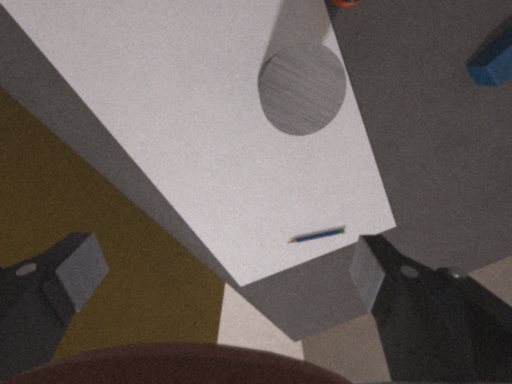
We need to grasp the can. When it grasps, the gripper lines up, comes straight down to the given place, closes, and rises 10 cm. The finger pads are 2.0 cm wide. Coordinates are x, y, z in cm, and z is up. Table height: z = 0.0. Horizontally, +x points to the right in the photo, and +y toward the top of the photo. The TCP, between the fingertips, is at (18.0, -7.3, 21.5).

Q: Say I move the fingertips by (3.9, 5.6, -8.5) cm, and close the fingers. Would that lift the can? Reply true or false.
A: true
